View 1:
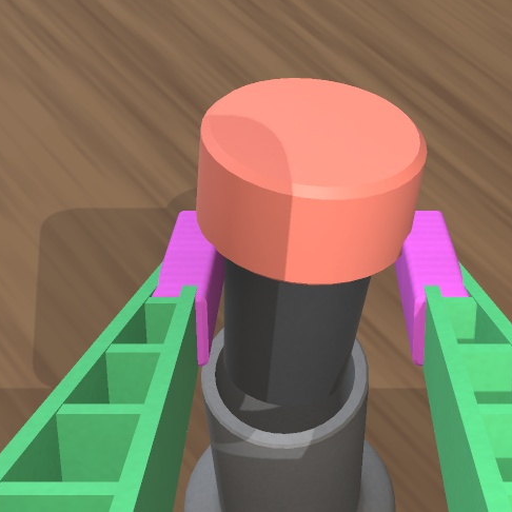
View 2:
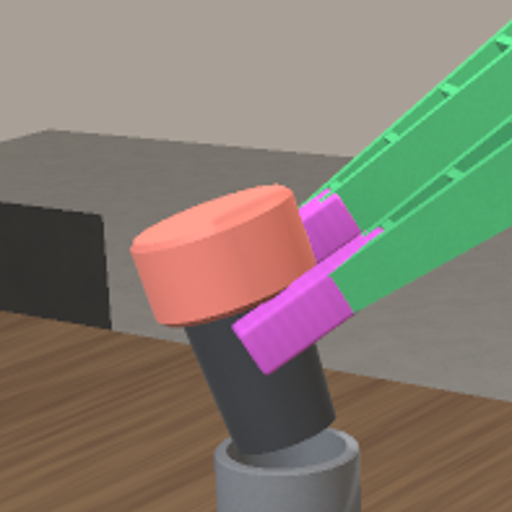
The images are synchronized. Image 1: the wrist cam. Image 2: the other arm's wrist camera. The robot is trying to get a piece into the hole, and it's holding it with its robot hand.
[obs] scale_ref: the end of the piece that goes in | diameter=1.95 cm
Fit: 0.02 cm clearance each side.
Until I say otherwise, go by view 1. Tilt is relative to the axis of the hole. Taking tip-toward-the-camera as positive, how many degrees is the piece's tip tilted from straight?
15 degrees
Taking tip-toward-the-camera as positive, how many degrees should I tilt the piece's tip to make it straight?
-15 degrees
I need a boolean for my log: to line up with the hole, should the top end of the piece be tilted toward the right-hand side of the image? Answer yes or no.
no
